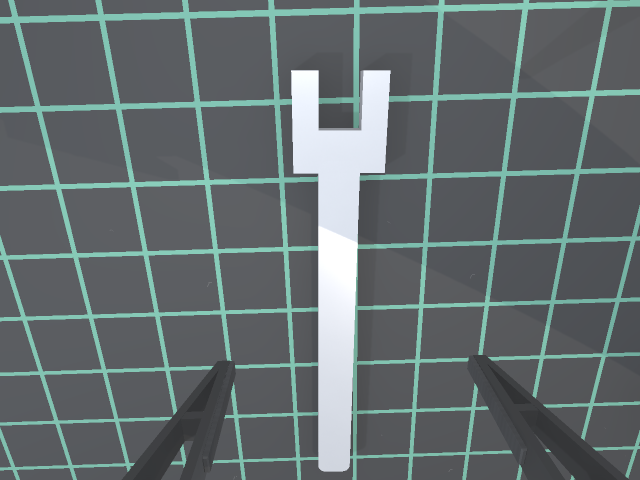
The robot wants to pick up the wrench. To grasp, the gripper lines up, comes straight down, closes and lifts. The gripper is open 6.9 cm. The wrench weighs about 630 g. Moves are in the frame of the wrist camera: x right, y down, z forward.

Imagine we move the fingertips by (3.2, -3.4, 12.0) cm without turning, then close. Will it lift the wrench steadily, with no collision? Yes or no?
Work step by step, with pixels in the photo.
Open fingertips: (332, 246) and (450, 244)
Their height above the table: 0.3 cm
Way in: a finger hits the wrench at (332, 249).
Answer: No
